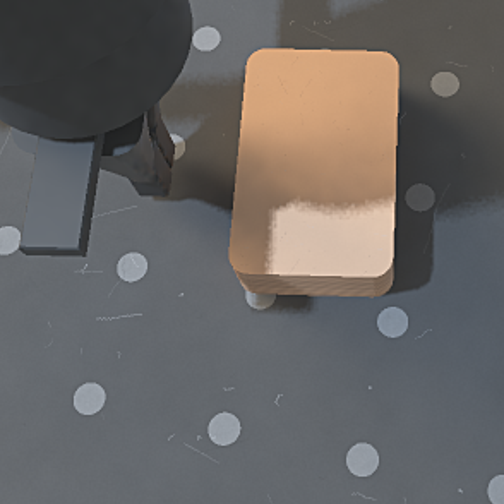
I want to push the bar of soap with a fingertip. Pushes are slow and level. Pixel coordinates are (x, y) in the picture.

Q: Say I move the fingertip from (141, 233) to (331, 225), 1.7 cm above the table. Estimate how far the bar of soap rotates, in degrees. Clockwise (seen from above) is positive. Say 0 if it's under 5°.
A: -31
